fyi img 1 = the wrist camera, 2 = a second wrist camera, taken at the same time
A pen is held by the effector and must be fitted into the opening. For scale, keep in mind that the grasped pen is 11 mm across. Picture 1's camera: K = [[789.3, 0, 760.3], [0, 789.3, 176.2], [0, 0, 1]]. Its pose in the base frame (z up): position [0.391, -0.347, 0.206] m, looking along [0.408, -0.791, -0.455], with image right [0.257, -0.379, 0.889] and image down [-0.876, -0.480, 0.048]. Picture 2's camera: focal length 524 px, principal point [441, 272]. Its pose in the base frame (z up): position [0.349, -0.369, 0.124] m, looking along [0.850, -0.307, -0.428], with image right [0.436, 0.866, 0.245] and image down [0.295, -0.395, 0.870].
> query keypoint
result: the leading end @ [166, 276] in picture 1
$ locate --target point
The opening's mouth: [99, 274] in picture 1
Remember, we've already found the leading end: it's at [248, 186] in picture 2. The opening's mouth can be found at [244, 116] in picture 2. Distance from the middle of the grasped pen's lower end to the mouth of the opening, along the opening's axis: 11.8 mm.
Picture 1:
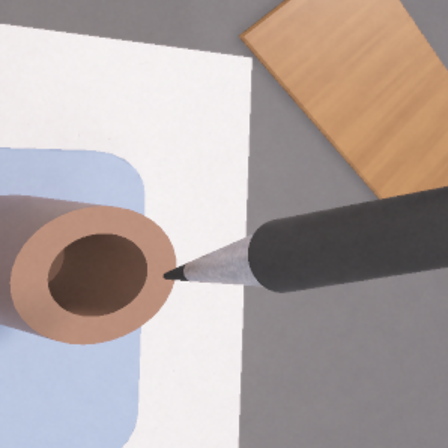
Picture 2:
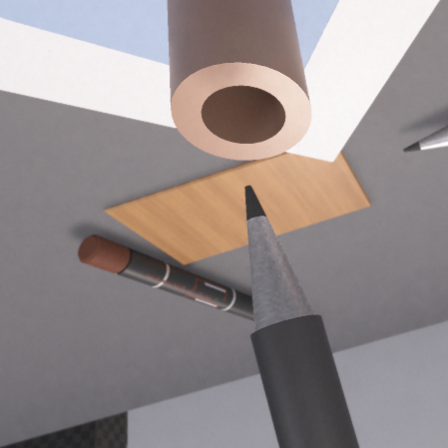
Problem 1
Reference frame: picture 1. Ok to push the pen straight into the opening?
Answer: Not yet. Swing the pen's back end 14 degrees toward the bottom of the picture and 5 degrees to the near side, pivoting on its leading end. Shift the pen 1.8 mm toward the bottom of the picture and 3.3 mm to the near side. Then slide it straight in.
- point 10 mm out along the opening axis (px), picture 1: [132, 281]
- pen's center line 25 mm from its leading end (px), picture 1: [287, 255]
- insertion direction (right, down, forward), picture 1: [-0.89, -0.05, 0.46]
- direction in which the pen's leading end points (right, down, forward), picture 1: [-0.94, 0.16, 0.30]
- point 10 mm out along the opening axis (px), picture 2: [250, 163]
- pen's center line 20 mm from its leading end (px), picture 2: [279, 301]
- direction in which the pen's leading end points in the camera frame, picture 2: [-0.32, -0.93, 0.18]
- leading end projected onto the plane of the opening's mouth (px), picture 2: [242, 132]
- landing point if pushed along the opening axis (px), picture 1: [127, 268]
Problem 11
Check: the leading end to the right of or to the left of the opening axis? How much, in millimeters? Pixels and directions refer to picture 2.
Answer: 0.7 mm left
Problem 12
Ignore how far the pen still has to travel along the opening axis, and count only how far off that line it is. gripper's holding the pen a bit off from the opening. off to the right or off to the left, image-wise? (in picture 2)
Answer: to the left
